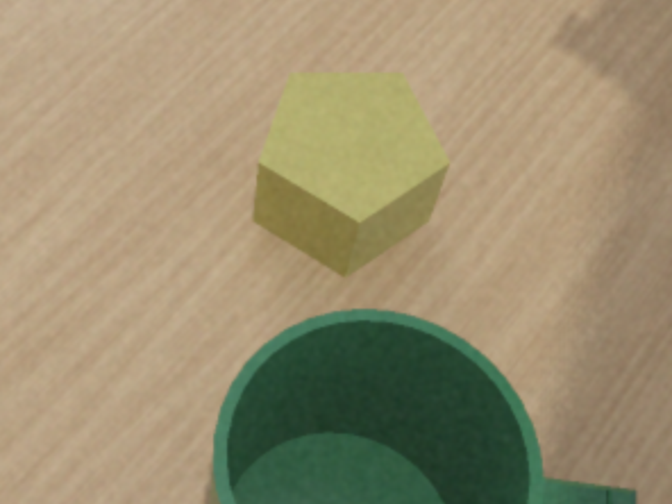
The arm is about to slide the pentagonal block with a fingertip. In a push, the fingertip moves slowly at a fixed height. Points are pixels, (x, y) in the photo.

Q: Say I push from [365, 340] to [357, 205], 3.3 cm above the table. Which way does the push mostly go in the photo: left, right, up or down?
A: up

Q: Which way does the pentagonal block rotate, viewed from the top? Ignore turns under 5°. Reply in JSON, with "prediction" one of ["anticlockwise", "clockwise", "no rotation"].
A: {"prediction": "no rotation"}
